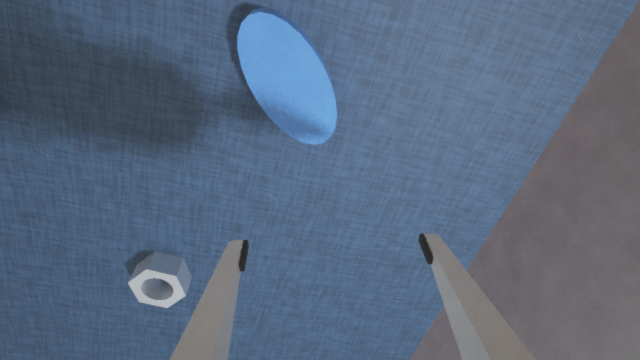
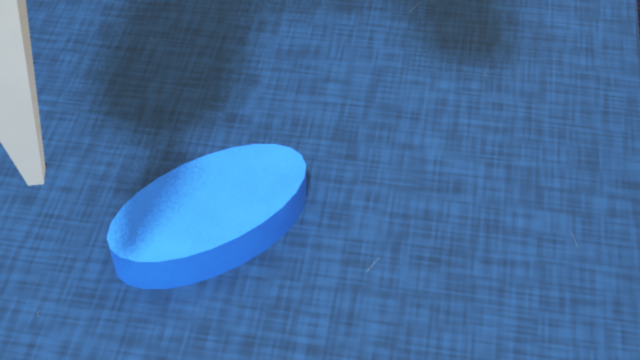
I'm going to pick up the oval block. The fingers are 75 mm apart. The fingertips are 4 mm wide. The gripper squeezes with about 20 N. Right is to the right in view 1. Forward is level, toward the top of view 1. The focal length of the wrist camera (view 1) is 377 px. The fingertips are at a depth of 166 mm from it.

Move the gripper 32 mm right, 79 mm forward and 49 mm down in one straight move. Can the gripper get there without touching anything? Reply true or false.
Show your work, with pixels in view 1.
Path of the gripper's tip: [334, 239] to [400, 28]
Height above the table: 105 mm to 56 mm
Nothing is in the way.
Answer: true

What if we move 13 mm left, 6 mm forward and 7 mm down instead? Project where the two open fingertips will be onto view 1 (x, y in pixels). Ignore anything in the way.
[220, 224] and [388, 218]

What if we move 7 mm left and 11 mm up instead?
[228, 259] and [409, 253]

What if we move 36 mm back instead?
[255, 298] and [408, 292]

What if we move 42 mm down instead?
[258, 190] and [398, 185]

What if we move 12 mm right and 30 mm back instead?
[280, 290] and [434, 284]

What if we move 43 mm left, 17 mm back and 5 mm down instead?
[161, 265] and [321, 259]

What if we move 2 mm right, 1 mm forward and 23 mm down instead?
[258, 209] and [410, 204]

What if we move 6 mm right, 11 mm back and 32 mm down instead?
[268, 217] and [410, 213]
